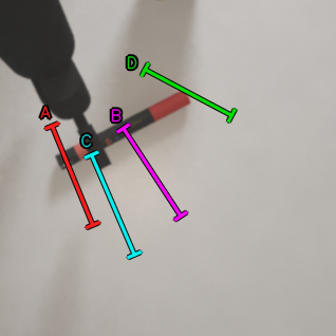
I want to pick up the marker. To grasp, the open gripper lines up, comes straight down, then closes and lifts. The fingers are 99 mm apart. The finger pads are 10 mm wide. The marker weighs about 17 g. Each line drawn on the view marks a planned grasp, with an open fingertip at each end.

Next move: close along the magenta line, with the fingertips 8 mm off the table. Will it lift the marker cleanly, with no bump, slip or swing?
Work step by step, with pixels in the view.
Open fingertips: [123, 128] and [180, 216]
Way in: a finger hits the marker at [118, 129].
Answer: No.
